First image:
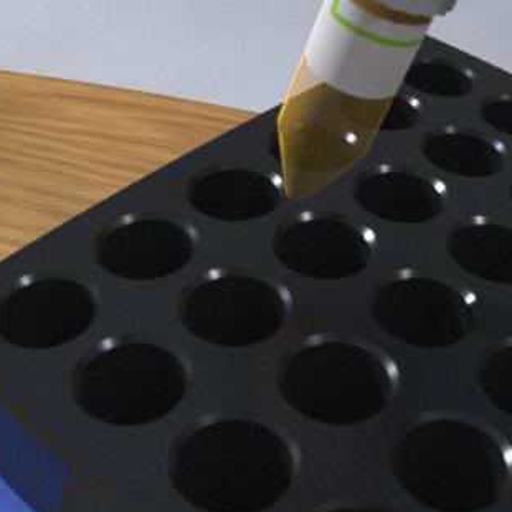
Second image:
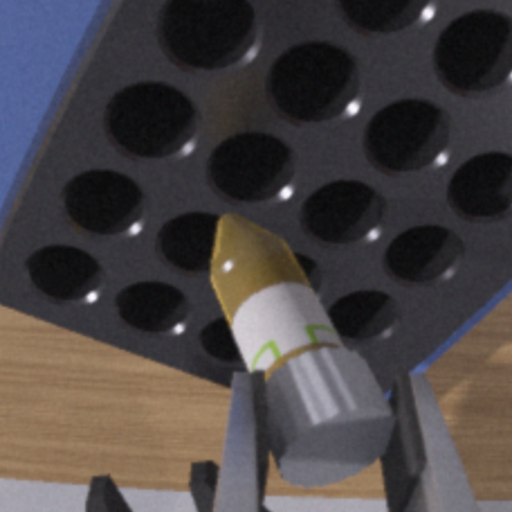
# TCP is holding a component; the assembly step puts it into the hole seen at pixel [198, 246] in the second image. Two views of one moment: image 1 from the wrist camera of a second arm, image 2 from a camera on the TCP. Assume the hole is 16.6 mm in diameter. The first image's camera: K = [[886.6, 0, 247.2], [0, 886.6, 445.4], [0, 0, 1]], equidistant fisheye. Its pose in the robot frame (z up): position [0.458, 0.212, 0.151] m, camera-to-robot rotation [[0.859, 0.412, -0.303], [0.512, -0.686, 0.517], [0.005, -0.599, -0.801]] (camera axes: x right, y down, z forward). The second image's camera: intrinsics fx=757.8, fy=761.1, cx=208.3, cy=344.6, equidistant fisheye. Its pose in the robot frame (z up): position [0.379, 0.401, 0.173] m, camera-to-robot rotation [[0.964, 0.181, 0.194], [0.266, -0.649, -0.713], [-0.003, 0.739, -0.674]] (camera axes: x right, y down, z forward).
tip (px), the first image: [296, 194]
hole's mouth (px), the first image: [235, 305]
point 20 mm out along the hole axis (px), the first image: [234, 207]
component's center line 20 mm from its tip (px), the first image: [338, 99]
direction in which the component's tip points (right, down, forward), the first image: [-0.28, 0.52, 0.81]
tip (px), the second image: [228, 220]
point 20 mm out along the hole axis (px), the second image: [197, 313]
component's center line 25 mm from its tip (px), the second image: [274, 313]
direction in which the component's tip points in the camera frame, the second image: [-0.28, -0.71, 0.65]
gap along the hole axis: 11.9 mm
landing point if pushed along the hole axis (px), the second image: [227, 183]
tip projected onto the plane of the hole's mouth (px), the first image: [293, 248]
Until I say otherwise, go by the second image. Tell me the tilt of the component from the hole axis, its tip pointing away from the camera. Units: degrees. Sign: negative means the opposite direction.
0
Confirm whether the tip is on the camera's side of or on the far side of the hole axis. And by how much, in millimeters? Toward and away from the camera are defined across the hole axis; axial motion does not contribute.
16.2 mm to the camera's side
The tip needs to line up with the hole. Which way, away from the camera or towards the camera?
away
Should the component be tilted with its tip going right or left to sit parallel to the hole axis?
right
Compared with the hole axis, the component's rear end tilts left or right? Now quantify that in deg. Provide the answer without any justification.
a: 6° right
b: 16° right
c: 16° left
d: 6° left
b
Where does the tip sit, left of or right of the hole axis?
right
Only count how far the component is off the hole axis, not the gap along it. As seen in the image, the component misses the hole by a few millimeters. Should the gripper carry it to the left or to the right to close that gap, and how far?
To the left, 5.9 mm
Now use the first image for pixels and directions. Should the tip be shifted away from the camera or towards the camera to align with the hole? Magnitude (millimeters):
14.4 mm towards
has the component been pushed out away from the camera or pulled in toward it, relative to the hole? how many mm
pushed out away from the camera, 14.4 mm
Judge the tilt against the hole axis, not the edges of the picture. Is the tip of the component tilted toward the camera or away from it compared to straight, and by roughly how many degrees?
Away from the camera, 4°
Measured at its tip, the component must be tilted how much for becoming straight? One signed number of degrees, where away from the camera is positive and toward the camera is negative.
-4°
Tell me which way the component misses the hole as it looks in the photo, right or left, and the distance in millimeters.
Right, 9.5 millimeters
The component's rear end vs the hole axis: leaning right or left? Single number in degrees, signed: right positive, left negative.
16
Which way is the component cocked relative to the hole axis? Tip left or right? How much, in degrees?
16° left
